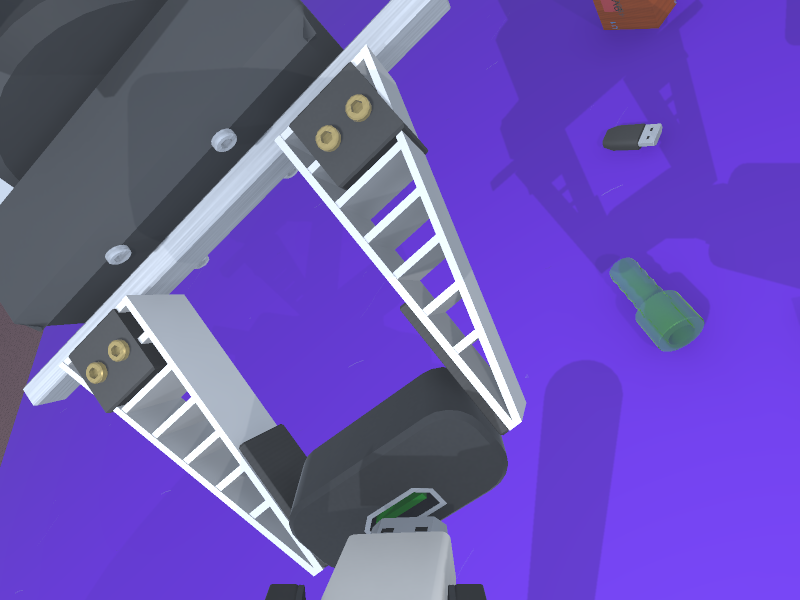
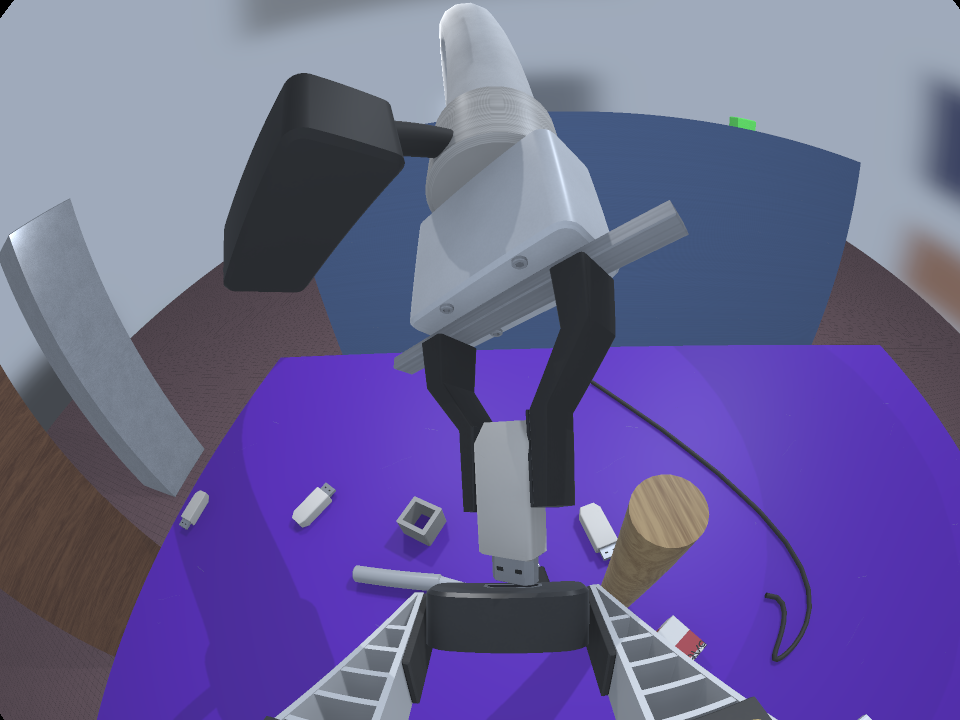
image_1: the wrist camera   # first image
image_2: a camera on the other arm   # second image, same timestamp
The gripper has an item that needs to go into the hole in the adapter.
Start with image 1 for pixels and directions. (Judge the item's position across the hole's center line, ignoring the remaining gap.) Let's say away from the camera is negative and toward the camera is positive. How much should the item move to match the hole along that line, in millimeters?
+2.2 mm

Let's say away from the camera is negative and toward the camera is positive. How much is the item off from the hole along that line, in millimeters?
-2.2 mm

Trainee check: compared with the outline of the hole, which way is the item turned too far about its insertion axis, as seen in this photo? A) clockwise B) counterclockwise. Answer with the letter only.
A

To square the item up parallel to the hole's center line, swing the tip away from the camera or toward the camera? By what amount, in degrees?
12 degrees toward

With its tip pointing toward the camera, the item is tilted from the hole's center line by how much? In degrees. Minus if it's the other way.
-12

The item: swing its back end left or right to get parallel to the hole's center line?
Right
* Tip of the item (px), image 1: [409, 527]
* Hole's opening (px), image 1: [401, 513]
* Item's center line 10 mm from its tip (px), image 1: [400, 561]
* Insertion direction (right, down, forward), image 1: [0.01, -0.37, 0.93]
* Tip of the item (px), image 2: [513, 580]
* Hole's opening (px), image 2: [512, 586]
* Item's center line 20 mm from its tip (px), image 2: [511, 516]
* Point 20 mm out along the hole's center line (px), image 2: [512, 518]
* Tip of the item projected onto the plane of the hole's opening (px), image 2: [513, 584]
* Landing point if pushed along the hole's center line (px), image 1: [409, 522]

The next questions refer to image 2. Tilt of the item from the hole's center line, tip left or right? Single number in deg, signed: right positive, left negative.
+1

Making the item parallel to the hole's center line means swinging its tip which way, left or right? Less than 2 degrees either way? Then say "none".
none
